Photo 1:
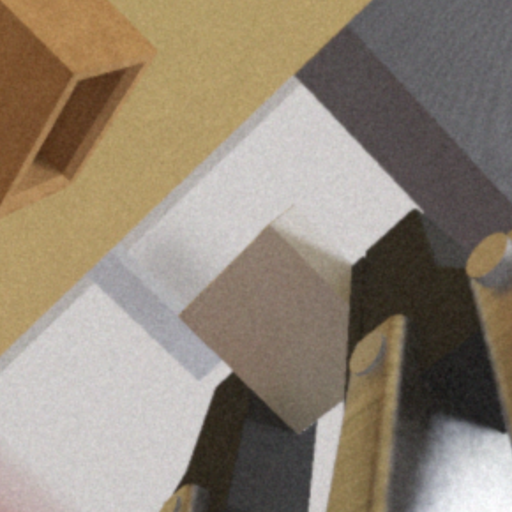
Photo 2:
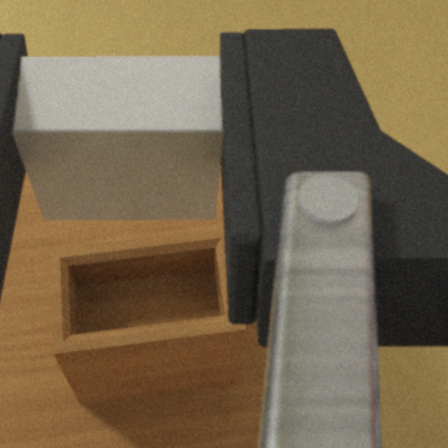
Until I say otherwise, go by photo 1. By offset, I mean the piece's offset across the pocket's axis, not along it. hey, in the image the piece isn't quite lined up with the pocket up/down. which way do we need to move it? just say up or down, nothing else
down
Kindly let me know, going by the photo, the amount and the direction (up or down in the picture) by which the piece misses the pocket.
Up, 3 mm
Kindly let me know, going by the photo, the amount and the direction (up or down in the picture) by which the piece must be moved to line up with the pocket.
Down, 3 mm
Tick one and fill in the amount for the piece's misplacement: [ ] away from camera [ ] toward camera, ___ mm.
Away from camera, 3 mm
